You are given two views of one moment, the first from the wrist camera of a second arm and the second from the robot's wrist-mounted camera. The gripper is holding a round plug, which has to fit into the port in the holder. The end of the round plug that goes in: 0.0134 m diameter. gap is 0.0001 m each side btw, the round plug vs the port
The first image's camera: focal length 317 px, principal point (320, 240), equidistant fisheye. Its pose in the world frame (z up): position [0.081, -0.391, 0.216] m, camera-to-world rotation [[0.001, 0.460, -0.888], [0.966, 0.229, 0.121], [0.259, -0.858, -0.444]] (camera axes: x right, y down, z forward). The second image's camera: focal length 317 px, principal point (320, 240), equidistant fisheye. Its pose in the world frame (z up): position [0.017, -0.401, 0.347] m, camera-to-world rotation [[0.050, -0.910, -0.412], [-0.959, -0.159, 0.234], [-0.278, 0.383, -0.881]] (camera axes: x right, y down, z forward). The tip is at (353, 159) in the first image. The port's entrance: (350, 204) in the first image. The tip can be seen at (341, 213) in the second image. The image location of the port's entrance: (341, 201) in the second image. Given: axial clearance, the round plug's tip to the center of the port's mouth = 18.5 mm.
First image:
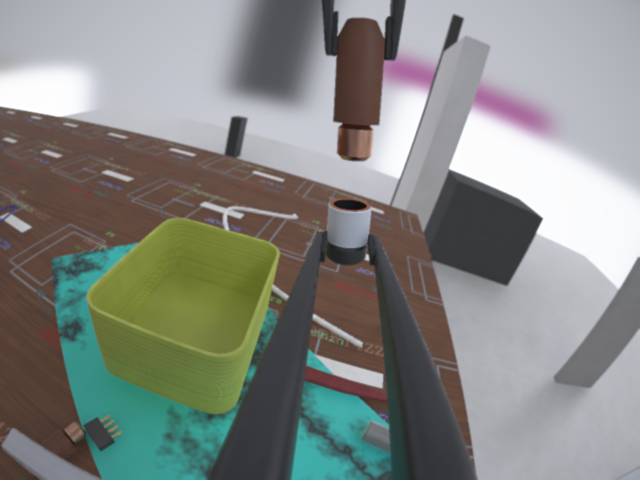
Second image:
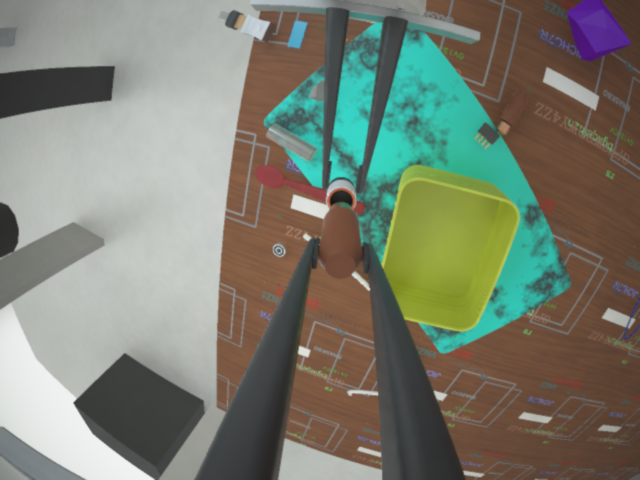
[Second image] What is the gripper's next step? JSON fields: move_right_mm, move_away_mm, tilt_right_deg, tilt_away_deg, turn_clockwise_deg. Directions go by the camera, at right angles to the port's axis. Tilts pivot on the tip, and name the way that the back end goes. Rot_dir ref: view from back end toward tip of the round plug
{"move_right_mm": 0.0, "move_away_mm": 0.0, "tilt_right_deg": 0, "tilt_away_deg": 0, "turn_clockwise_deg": 0}

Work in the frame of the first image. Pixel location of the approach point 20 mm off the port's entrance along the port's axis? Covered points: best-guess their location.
(353, 155)

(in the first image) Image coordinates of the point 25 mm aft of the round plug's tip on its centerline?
(358, 94)

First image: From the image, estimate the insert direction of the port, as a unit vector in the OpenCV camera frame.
[-0.04, 0.90, 0.42]

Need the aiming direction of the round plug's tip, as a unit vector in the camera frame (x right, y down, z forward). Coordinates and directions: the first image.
[-0.04, 0.90, 0.42]

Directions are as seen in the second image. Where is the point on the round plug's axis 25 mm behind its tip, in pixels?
(340, 233)

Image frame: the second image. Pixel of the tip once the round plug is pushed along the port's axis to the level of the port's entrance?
(341, 201)

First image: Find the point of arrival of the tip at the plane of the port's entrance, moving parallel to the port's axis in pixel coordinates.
(350, 204)
